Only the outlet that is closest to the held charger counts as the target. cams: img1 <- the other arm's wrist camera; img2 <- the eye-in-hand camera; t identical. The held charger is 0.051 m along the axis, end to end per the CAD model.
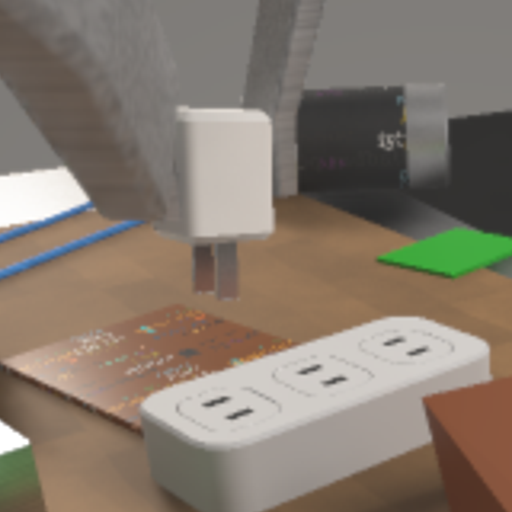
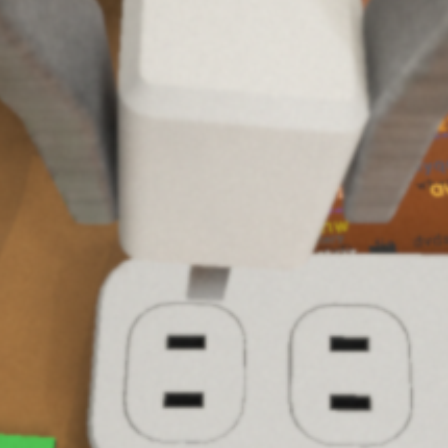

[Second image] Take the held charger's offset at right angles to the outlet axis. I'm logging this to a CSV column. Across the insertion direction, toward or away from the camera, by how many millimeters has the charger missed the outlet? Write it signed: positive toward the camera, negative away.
-6.7
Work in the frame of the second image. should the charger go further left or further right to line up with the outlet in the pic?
further left
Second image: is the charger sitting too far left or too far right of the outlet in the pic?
too far right
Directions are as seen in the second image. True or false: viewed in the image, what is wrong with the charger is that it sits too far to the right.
True
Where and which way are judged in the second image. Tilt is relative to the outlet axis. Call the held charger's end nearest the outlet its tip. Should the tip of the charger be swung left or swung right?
It should be swung right.
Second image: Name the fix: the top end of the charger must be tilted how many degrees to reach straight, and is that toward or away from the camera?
2 degrees toward the camera
